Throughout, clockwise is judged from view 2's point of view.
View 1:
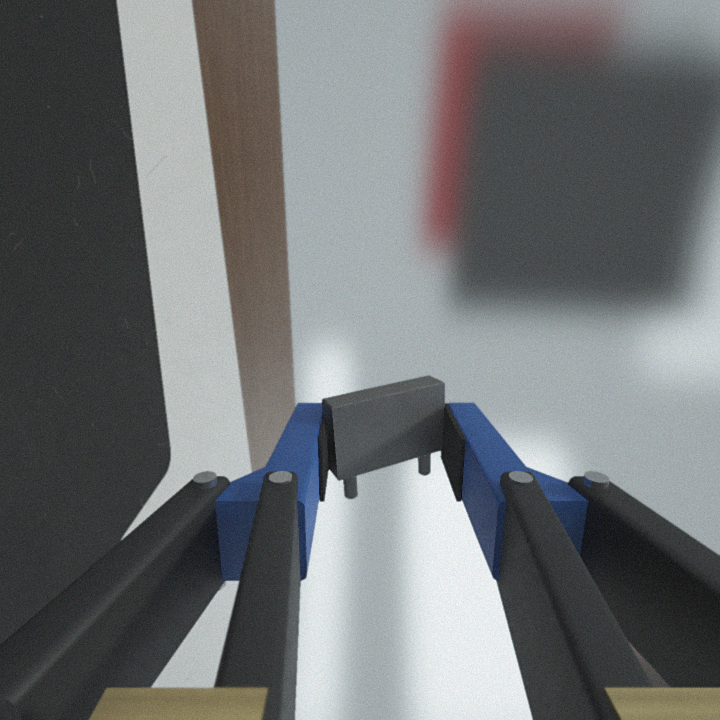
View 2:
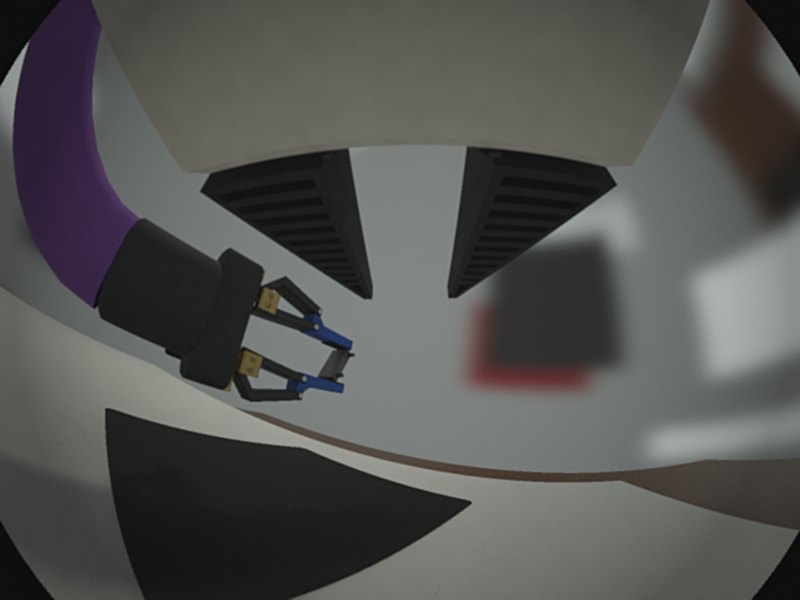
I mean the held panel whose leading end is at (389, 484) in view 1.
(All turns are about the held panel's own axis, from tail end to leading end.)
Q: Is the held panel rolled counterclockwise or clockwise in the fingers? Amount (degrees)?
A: 25° clockwise
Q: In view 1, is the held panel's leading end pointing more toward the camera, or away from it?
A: Away
